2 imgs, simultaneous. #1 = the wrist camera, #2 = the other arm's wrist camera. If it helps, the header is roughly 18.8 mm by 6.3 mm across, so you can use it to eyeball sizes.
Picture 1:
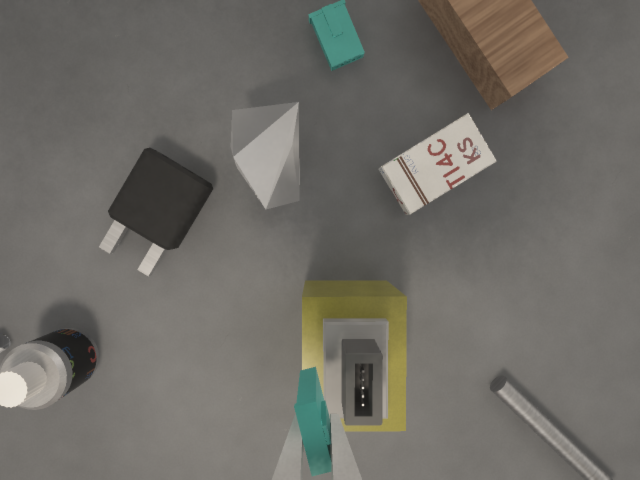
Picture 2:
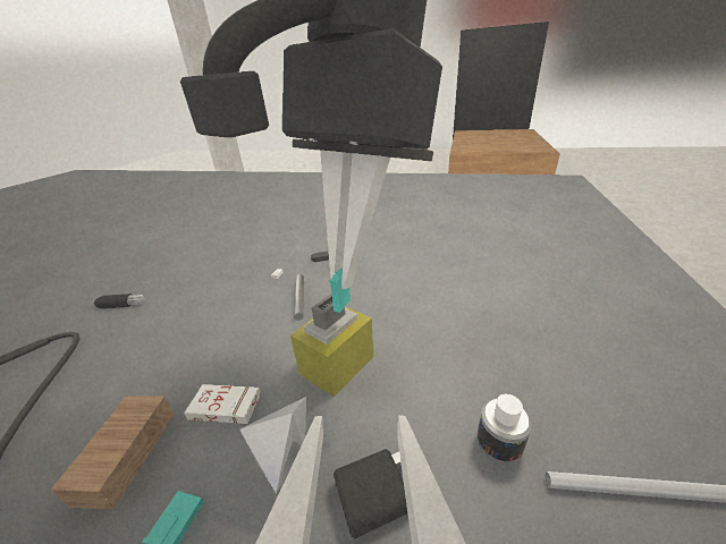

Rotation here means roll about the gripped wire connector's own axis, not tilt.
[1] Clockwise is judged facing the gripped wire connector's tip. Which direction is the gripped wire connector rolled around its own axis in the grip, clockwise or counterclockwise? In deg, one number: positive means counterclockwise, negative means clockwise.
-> -14
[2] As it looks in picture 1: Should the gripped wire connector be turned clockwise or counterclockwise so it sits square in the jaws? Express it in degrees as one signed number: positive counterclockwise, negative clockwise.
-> -14
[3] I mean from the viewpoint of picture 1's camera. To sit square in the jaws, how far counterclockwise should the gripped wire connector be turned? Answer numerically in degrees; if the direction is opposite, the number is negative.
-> -14
